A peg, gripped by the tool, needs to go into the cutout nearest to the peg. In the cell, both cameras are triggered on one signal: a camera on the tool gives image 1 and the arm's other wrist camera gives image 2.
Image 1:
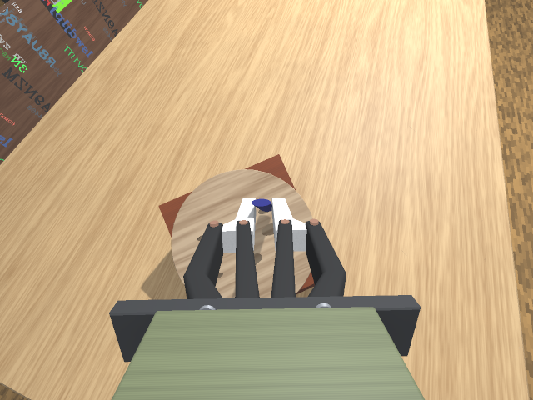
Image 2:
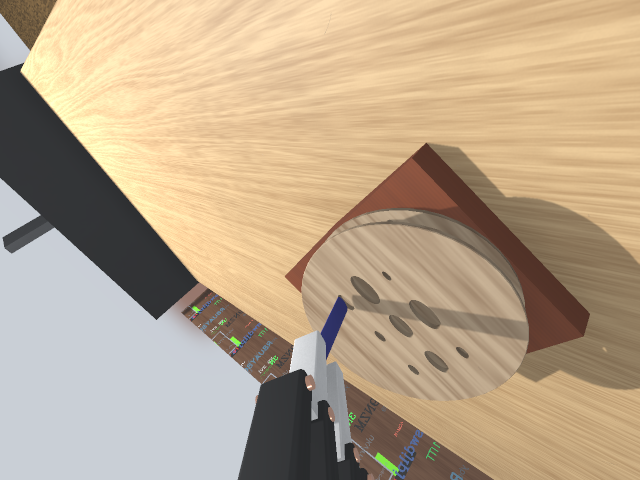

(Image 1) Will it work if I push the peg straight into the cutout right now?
Not yet. Swing the peg's tail end 4° right, pivoting on its tip. Turn it 23° counterclockwise, as seen from its tail end. Move the peg 0.001 m left. Then slide it straight in.
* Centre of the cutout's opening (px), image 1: (265,209)
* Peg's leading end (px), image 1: (267,209)
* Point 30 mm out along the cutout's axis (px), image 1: (266,206)
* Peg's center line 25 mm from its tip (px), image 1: (265,207)
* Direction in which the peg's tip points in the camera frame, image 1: [0.05, 0.07, 1.00]
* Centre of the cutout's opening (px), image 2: (346,302)
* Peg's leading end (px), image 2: (342,304)
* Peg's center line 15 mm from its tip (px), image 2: (334,322)
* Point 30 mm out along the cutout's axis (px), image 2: (325,338)
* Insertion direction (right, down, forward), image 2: [0.42, -0.47, 0.77]
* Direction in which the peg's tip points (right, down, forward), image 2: [0.37, -0.53, 0.77]
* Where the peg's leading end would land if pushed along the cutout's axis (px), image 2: (344,300)
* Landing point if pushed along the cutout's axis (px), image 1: (267,209)
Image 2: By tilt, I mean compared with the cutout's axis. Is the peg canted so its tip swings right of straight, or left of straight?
Left
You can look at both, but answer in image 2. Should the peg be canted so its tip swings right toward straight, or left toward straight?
Right
